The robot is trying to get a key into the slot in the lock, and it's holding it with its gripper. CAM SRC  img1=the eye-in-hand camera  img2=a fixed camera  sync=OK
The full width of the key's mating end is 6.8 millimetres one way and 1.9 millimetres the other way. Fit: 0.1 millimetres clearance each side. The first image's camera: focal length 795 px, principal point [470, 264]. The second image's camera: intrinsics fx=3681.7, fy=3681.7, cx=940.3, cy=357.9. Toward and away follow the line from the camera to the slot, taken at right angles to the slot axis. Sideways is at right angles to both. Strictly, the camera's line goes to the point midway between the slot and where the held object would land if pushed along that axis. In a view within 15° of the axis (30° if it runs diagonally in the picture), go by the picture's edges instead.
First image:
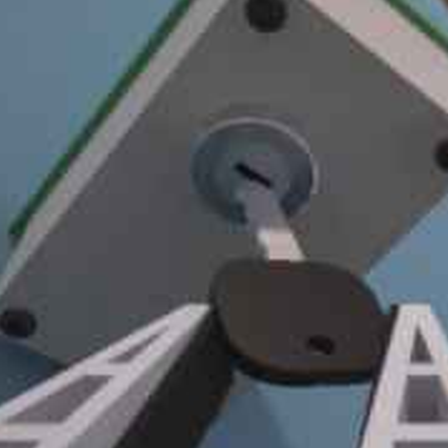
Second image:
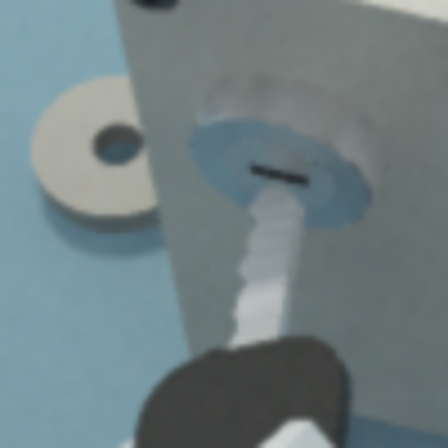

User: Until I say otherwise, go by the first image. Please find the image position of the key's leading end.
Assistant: [248, 185]

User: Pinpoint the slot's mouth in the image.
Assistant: [253, 176]

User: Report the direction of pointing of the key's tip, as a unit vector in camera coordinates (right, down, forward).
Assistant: [-0.41, -0.59, 0.69]

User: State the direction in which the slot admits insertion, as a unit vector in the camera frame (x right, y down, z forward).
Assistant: [-0.15, -0.60, 0.79]

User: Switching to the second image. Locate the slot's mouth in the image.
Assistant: [279, 175]

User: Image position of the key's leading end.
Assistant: [276, 191]

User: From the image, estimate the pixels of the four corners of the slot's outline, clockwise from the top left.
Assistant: [248, 162], [308, 177], [310, 187], [250, 173]

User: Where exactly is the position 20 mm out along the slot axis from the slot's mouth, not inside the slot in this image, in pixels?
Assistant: [220, 319]

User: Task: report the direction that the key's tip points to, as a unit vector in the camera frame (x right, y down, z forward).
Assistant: [0.00, -0.77, 0.63]

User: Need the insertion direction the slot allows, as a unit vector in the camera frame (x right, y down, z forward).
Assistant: [0.24, -0.82, 0.51]

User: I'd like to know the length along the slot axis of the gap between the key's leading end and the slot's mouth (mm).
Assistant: 1.4

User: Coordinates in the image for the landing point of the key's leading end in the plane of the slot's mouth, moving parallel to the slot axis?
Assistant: [280, 181]

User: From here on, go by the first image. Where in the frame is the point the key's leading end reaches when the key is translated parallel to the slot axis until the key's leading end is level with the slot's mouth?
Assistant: [249, 181]

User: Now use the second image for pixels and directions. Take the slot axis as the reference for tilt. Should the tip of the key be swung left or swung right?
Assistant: It should be swung right.

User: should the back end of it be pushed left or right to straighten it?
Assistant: left

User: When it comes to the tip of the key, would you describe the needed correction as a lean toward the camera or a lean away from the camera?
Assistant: Toward

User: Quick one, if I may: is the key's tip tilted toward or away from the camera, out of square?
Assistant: Away

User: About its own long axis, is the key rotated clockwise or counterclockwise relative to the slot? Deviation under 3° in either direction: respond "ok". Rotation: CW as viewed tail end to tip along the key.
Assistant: Counterclockwise

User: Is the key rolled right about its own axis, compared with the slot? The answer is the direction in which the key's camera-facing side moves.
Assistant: No

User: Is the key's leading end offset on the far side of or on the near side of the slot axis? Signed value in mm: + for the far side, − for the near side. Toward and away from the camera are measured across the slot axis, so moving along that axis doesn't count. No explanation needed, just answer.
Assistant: 1.3

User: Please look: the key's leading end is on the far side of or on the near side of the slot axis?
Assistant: Far side

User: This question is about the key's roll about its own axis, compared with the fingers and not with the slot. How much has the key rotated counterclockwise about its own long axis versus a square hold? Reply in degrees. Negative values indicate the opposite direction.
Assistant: -23
